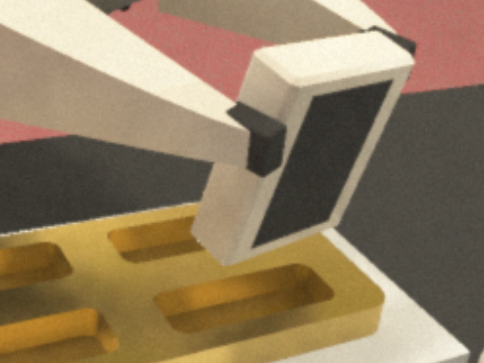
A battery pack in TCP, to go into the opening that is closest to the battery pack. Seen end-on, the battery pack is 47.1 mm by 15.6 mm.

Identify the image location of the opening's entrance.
(246, 296)
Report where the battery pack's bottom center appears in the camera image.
(266, 230)
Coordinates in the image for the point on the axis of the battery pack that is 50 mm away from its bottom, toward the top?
(329, 78)
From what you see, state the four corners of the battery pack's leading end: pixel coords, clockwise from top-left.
(193, 235), (303, 199), (333, 226), (223, 266)
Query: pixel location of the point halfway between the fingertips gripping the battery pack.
(346, 105)
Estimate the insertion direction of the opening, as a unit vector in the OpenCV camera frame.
[-0.11, 0.88, 0.47]
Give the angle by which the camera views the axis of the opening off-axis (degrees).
55 degrees
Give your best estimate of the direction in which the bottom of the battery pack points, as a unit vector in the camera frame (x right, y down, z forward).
[-0.29, 0.78, 0.55]
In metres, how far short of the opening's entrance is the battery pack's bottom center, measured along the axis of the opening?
0.0167 m
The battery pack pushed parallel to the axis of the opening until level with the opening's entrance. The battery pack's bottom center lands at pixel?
(258, 280)
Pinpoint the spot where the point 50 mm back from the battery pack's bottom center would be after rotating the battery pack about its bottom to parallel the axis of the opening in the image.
(291, 61)
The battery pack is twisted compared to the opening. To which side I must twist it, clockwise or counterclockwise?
Clockwise
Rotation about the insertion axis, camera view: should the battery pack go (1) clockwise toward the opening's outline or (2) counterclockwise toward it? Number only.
1
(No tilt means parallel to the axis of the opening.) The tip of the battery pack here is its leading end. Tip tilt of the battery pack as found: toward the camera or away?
As found, the tip is tilted 6° away from the camera.
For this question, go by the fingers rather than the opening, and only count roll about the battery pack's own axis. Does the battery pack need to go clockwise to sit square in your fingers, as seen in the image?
No
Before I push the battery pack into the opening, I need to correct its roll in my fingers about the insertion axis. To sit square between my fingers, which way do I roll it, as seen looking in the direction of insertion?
Counterclockwise
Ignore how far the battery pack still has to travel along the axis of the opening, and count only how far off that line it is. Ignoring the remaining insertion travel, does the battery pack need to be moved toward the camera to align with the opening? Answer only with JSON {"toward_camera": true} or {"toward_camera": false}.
{"toward_camera": true}
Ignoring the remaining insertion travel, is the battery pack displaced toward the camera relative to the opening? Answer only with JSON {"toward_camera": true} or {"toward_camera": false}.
{"toward_camera": false}
